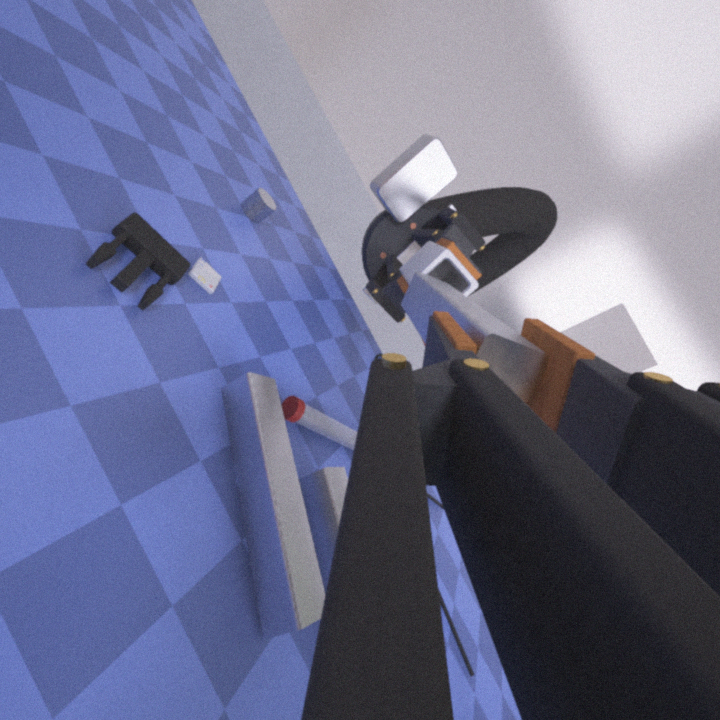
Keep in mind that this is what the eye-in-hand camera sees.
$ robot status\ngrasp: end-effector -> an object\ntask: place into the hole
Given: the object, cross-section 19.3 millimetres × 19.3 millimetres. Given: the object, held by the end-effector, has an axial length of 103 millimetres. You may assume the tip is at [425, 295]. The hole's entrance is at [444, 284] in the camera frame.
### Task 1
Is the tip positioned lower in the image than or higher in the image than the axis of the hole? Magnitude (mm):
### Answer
3.8 mm lower
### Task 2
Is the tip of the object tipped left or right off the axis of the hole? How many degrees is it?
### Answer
2 degrees left
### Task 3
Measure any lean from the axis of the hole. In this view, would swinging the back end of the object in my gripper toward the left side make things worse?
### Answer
No
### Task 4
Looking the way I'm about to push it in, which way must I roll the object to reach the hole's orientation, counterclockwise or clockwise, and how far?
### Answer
Clockwise, 24°.
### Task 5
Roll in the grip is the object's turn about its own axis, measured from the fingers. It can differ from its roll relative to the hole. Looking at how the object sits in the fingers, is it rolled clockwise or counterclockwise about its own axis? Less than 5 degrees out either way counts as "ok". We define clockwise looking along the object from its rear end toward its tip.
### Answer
clockwise
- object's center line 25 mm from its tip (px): [436, 307]
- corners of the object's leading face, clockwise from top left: [415, 270], [450, 284], [434, 319], [400, 306]
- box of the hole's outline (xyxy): [417, 257, 470, 310]
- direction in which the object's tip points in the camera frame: [-0.05, -0.35, 0.94]
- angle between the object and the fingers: 2 degrees
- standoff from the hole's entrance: 8.4 mm
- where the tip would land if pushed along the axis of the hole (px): [422, 292]
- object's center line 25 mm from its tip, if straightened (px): [433, 306]
